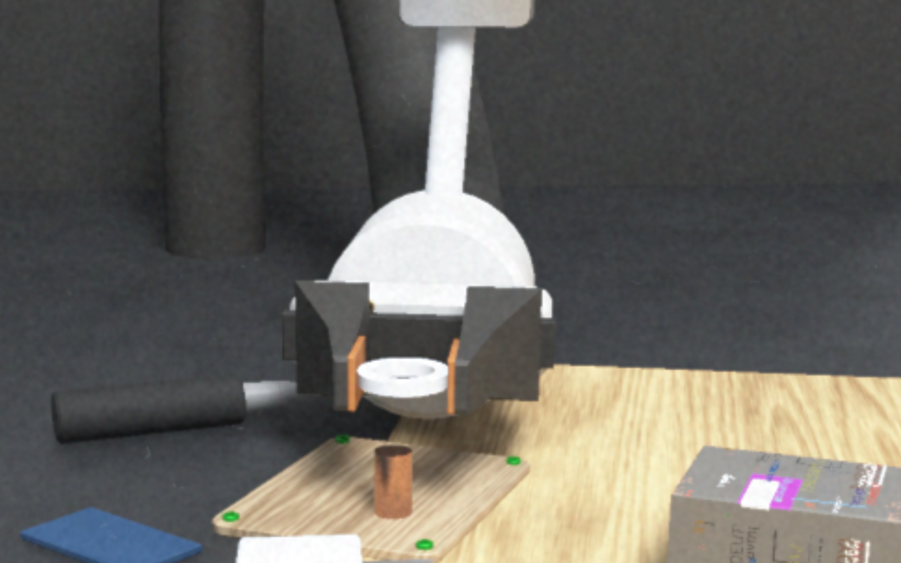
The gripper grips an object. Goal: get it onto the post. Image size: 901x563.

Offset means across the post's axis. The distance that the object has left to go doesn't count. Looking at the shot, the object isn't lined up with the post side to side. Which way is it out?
Right
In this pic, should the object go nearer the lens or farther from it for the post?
Nearer
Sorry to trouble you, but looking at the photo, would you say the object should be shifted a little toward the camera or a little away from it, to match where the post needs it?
toward
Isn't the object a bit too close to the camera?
No
